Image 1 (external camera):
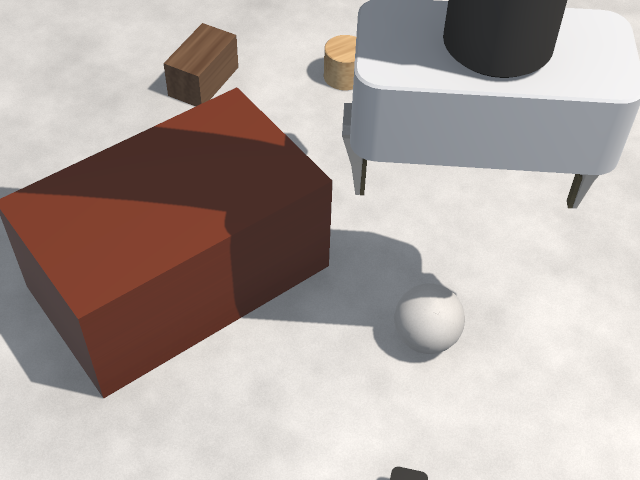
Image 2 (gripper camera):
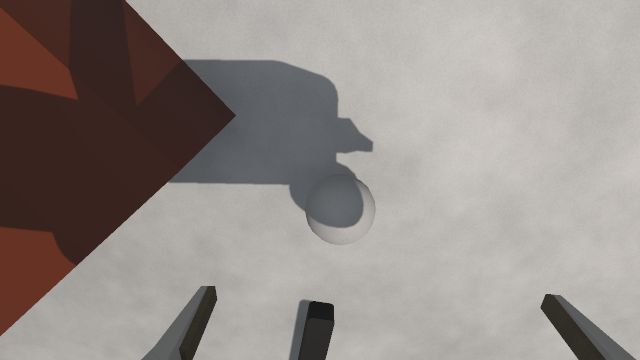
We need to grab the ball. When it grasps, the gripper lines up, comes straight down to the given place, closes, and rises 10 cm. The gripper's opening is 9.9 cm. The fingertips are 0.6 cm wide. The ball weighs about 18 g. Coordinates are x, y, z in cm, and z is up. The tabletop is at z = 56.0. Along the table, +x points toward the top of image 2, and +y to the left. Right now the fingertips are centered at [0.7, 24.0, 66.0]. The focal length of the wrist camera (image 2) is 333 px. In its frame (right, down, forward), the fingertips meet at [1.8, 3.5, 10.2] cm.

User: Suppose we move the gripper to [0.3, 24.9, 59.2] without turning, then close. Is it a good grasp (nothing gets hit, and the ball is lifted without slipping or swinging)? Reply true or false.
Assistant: false
